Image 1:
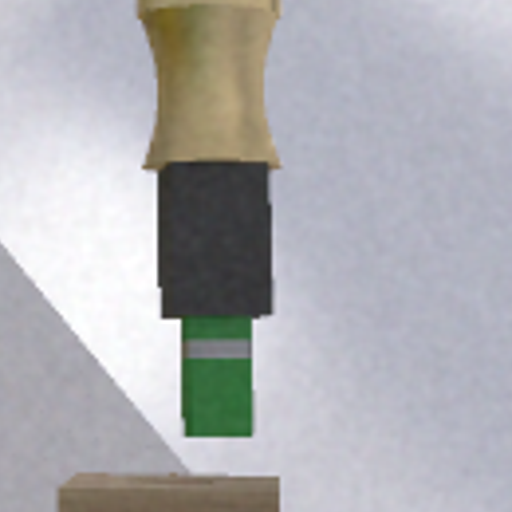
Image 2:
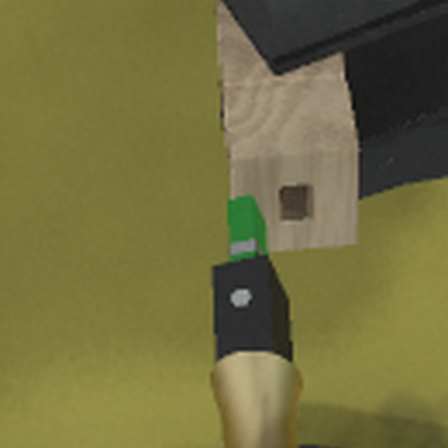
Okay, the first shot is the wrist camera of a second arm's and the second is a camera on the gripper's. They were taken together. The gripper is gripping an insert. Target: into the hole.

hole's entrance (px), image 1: x=173, y=481
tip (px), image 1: x=218, y=436
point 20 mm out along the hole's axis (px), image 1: x=175, y=211
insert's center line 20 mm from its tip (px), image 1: x=212, y=179
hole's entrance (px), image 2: x=296, y=203
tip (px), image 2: x=246, y=210
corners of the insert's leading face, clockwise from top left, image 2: x=226, y=198, x=252, y=192, x=266, y=221, x=240, y=227
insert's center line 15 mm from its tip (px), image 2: x=253, y=330
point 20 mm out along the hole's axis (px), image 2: x=317, y=358
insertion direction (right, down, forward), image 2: [-0.09, -0.69, 0.72]
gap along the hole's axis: 3 mm
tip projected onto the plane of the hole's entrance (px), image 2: x=244, y=188
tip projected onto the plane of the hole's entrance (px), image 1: x=217, y=476
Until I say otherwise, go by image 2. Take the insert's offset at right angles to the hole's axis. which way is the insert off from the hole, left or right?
left
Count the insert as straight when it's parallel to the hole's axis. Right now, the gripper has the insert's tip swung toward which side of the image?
Right
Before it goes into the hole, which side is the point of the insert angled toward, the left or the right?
It's angled toward the right.
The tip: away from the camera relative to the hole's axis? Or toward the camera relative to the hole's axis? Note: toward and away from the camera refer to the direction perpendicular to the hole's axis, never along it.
toward
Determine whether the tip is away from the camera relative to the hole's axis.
no
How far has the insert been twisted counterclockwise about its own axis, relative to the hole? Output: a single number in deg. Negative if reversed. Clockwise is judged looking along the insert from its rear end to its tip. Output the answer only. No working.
+15
